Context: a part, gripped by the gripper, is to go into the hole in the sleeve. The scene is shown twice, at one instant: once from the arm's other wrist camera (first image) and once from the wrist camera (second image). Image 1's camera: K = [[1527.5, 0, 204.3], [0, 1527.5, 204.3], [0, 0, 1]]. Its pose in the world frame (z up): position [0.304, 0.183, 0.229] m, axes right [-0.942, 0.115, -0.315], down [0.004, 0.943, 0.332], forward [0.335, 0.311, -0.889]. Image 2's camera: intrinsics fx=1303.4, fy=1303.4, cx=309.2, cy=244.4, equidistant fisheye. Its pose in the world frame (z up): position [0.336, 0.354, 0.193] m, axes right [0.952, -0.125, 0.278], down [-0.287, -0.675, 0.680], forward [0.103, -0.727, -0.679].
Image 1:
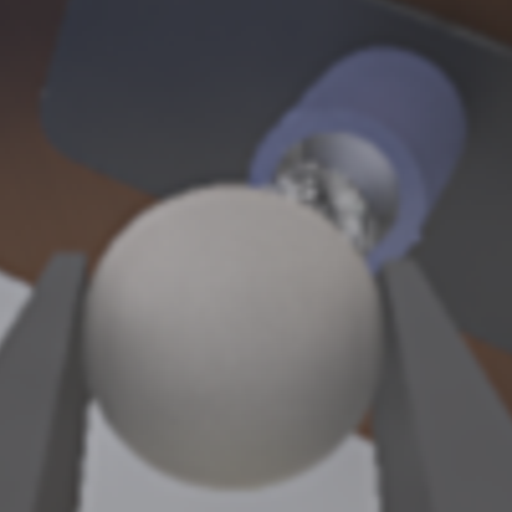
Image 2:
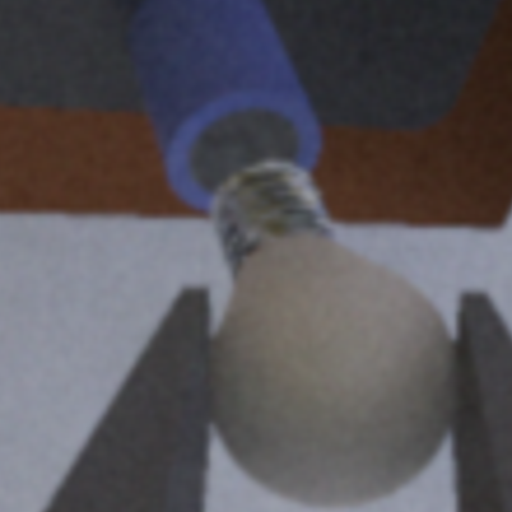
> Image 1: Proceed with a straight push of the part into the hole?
Yes. It's lined up and straight, so slide it straight in.
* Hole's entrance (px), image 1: (335, 195)
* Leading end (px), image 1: (315, 222)
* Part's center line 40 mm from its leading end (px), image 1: (201, 381)
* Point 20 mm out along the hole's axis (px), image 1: (289, 257)
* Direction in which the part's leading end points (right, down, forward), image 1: [0.31, -0.34, 0.89]
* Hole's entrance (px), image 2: (244, 154)
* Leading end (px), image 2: (262, 200)
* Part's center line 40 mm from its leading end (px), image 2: (357, 445)
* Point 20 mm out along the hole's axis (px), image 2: (284, 258)
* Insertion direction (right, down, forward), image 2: [-0.28, -0.68, 0.68]
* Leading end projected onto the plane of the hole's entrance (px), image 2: (244, 154)
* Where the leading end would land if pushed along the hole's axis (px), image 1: (335, 194)
